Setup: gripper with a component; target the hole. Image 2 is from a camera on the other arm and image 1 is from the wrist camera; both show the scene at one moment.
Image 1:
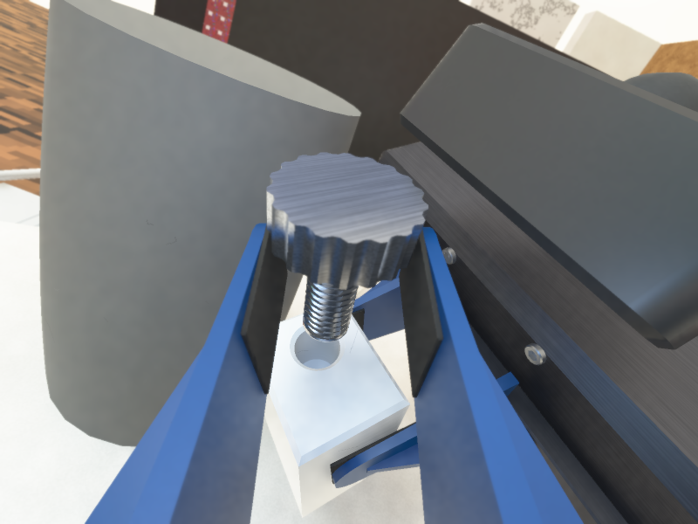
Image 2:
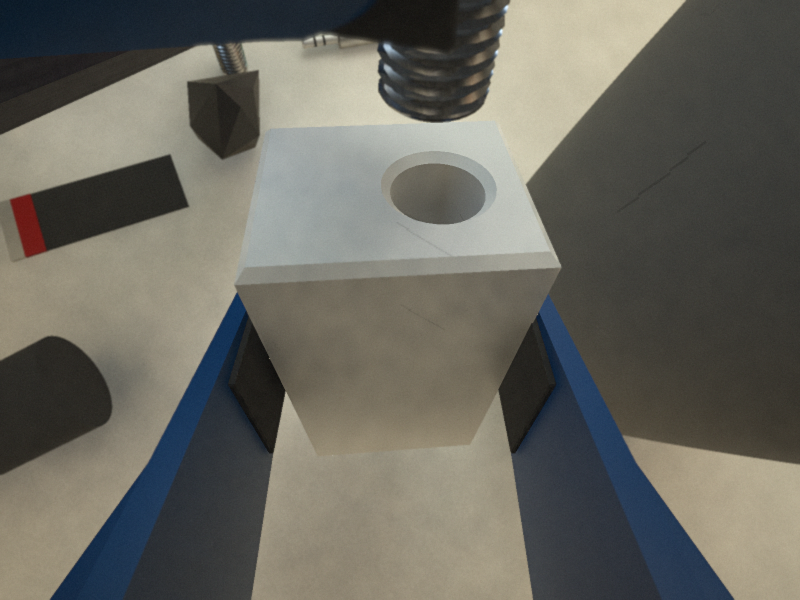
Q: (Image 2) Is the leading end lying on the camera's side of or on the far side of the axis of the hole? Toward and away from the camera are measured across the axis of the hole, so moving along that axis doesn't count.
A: Camera's side
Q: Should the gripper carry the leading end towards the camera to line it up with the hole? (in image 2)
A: No
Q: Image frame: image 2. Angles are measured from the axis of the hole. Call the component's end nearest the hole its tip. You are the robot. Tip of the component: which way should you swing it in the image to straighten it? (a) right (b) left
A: a
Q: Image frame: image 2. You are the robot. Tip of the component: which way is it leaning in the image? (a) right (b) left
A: b
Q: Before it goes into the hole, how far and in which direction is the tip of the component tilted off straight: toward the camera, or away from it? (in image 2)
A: 5° away from the camera
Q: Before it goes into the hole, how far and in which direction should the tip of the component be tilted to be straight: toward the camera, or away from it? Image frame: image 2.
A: 5° toward the camera
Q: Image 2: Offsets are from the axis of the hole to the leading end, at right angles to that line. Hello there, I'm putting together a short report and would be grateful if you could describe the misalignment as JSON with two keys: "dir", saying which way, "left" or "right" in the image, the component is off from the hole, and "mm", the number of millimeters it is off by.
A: {"dir": "left", "mm": 1.5}
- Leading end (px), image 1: (325, 323)
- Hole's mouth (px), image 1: (317, 345)
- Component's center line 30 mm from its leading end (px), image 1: (346, 205)
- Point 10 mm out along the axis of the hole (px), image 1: (318, 320)
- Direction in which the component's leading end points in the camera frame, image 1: [-0.14, 0.73, 0.67]
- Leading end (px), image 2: (432, 91)
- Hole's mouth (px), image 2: (438, 184)
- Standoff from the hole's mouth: 10.8 mm
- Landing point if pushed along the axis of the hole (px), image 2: (424, 189)
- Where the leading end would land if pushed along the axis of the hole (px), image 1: (323, 349)
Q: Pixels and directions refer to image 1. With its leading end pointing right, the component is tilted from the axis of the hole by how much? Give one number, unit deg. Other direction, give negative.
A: -4
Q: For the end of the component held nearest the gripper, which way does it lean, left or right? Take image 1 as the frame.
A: right
